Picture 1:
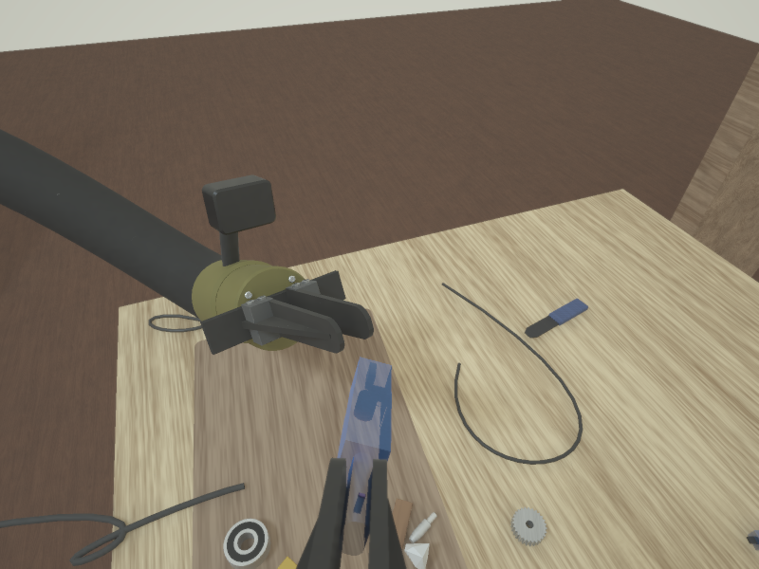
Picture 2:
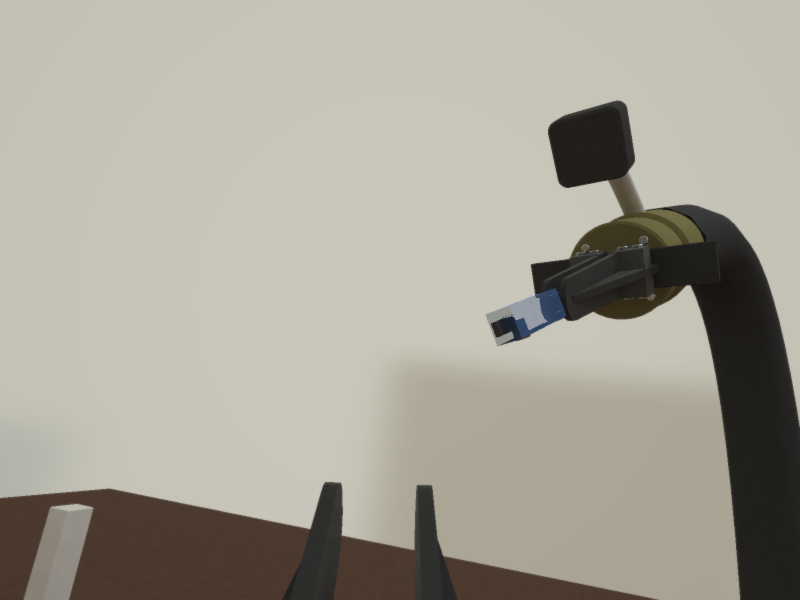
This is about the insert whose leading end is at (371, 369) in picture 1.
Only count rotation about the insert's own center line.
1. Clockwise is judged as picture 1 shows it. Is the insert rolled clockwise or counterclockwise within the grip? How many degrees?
clockwise, 14.0°

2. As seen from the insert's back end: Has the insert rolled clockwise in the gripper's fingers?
yes

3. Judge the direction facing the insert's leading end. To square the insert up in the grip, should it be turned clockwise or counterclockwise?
clockwise
